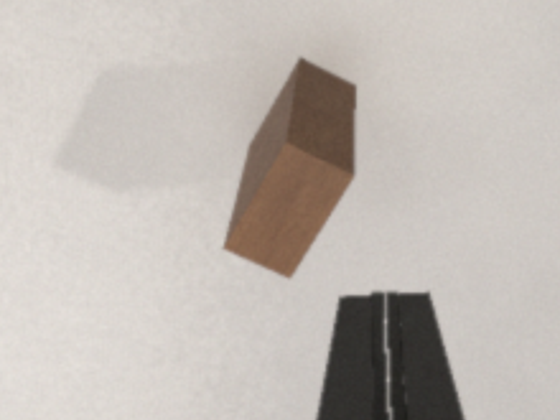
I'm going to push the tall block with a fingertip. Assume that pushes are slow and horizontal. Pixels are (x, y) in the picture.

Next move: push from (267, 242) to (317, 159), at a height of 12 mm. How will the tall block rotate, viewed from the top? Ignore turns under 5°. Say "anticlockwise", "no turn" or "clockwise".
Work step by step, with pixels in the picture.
In the picture, it goes mostly up.
The center of mass is at (295, 159). Projected to the push's height, it's at (299, 128).
The push's line passes right of the center of mass.
Pushing up, right of the center of mass, turns it counterclockwise.
Answer: anticlockwise
